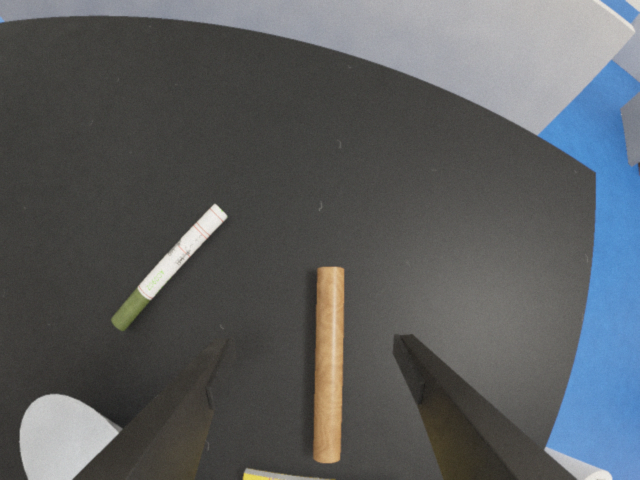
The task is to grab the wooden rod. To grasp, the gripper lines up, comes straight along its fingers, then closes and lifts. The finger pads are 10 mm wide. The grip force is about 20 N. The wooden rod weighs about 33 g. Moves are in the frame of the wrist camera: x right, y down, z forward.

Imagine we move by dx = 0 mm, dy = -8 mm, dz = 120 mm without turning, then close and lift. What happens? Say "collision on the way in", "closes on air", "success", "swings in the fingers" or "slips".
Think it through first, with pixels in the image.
Open fingertips: (272, 290) and (361, 288)
Their height above the table: 6 mm
Way in: clear.
The fingers overlap it by 19 mm from their tips.
Width at the pads: 20 mm
Once gripped, the pads press on it head-on.
Weight: about 33 g
Center of mass: (329, 366)
The pads can hold that.
Answer: success
